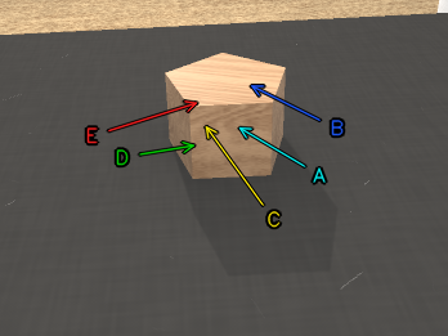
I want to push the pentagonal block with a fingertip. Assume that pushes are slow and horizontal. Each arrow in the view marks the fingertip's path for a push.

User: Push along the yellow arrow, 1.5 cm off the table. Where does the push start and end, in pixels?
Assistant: From (262, 205) to (206, 127)

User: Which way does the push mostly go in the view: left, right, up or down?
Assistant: up

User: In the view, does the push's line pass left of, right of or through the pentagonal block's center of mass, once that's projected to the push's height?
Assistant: Left of it

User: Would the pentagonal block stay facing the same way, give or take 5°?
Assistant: No.
